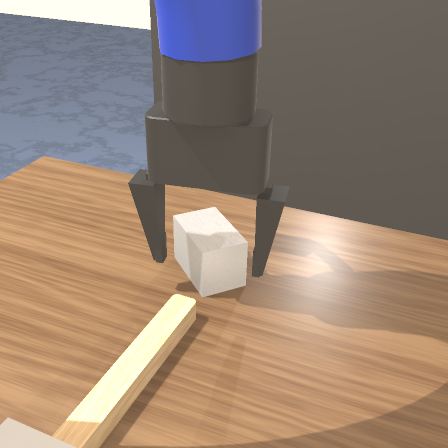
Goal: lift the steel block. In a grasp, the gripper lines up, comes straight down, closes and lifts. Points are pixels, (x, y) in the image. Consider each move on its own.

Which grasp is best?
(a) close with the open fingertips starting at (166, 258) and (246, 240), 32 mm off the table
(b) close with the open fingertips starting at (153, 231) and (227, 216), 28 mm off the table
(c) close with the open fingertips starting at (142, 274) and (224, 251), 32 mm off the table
(a)

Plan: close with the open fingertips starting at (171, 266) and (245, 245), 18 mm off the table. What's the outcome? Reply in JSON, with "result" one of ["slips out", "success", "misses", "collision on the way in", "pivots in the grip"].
{"result": "success"}

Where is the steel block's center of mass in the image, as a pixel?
(208, 250)
